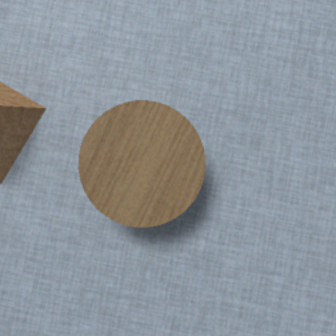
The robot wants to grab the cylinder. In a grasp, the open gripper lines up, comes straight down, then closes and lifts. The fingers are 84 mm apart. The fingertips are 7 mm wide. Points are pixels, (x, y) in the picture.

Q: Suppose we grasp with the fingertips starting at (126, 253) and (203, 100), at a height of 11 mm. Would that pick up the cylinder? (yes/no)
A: yes
